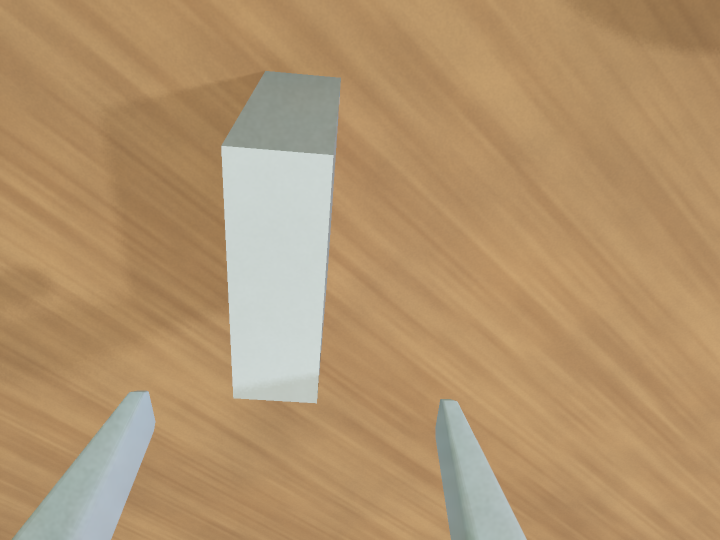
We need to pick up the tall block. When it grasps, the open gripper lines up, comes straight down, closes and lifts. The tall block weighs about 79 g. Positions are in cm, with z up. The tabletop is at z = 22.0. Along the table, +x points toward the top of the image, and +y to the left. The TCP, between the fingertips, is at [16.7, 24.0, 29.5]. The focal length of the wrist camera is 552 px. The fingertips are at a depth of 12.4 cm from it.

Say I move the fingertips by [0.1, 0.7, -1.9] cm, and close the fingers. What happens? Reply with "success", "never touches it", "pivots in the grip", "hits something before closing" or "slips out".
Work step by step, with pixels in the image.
Open fingertips: [148, 347] and [403, 355]
Their height above the table: 5.6 cm
Way in: clear.
The fingers overlap it by 0.4 cm from their tips.
Width at the pads: 2.1 cm
Once gripped, the pads press on it head-on.
Weight: about 79 g
Center of mass: [290, 229], 2.1 cm horizontally from the middle of where it's gripped
The pads can hold that.
Answer: success

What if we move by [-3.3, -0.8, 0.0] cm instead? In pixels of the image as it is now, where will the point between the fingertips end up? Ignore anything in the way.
[336, 501]

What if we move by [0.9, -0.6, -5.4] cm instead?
[331, 253]

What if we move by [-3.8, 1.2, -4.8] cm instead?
[280, 383]
